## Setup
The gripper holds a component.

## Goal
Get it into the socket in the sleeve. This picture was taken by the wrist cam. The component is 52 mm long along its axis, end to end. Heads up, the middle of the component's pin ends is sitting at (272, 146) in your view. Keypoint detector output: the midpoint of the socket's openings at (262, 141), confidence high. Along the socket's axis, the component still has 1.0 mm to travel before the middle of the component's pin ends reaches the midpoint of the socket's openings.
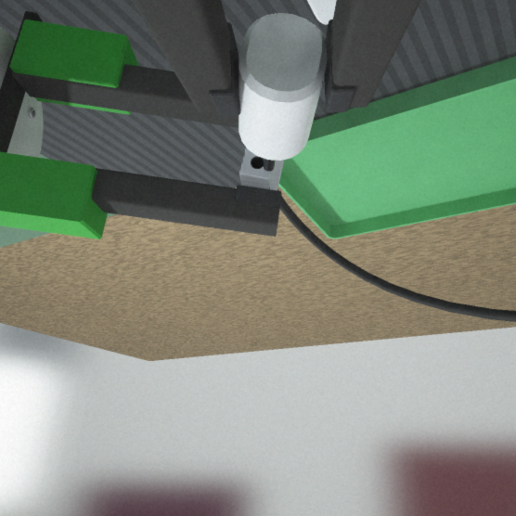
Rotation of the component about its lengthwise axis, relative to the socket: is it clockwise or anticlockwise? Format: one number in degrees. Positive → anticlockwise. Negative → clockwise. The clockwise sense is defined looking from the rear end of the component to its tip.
2
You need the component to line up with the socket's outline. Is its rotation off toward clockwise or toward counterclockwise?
It's off toward counterclockwise.
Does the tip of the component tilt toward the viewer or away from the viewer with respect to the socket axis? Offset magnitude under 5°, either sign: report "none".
none
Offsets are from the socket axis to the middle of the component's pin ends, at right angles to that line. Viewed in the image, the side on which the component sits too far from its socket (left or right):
Right
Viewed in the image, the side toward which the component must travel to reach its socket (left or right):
Left
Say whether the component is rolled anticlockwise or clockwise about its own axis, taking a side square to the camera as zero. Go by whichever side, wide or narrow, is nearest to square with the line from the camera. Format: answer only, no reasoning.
Clockwise
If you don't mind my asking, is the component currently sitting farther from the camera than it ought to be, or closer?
closer
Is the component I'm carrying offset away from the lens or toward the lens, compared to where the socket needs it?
It's offset toward the lens.
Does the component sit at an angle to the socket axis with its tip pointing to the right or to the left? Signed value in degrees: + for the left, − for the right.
6
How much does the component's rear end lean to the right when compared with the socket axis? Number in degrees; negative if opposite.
6
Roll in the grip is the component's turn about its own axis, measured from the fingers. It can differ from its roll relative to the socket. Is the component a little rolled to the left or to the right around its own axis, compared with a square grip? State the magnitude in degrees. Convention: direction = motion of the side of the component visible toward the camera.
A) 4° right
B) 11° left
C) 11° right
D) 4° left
B
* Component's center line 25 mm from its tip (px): (277, 107)
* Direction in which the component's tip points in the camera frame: [-0.12, 0.29, 0.95]
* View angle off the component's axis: 32°
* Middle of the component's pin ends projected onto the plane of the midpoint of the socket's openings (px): (272, 147)
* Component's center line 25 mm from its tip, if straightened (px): (270, 110)
